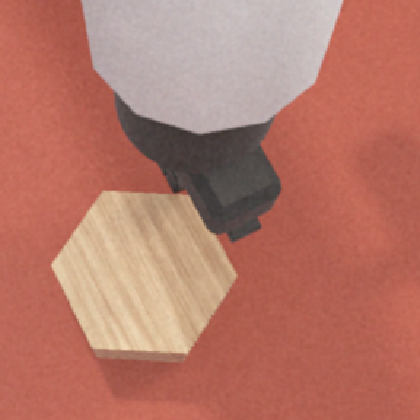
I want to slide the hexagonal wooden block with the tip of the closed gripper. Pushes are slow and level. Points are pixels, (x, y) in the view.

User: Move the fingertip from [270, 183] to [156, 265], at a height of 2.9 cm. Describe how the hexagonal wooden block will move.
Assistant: It slides along with almost no turn.
